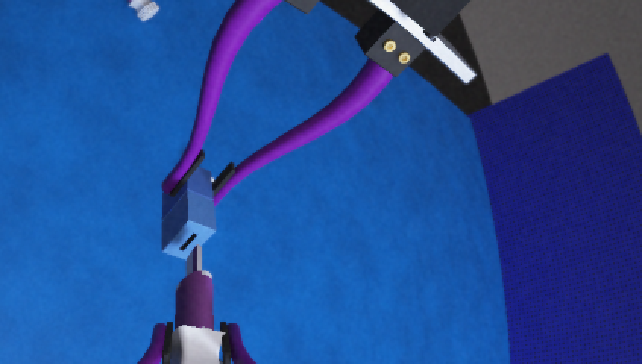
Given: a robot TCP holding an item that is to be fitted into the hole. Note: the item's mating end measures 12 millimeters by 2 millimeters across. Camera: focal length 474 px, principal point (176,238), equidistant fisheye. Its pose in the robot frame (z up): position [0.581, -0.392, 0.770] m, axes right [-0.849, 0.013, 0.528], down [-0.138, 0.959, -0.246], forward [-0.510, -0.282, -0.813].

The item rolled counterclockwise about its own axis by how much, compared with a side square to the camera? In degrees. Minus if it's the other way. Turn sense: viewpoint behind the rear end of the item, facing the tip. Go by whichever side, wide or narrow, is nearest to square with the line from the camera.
-22
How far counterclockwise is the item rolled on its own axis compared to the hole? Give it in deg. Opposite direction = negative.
9
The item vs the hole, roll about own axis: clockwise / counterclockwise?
Counterclockwise
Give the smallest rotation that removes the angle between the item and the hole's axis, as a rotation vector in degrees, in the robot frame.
[3, -1, 0]
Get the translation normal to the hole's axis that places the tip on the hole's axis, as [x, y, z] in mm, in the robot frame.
[0.1, 1.3, -3.6]
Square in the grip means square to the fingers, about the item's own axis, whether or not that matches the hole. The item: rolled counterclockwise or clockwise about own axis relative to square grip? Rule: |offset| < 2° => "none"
Clockwise
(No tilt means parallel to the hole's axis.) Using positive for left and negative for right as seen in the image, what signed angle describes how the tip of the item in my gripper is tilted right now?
-2°
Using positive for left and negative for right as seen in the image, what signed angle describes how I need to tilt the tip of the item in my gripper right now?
2°
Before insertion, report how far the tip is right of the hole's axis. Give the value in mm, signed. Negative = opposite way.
2.2
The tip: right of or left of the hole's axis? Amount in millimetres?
Right, 2.2 mm
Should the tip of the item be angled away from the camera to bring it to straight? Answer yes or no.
yes
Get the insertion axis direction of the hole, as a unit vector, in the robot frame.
[-0.22, -0.92, -0.34]
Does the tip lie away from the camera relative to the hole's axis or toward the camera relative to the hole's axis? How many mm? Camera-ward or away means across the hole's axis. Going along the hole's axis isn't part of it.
Toward, 3.2 mm
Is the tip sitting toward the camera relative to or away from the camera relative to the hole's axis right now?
Toward
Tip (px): (193,251)
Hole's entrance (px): (188,242)
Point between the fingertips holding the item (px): (196,328)
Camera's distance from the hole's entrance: 19.8 cm
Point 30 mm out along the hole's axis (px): (189,303)
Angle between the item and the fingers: 40°
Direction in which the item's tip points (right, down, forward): [0.02, -0.80, 0.60]
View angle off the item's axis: 55°
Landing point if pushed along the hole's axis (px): (193,237)
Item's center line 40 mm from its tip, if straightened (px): (196,340)
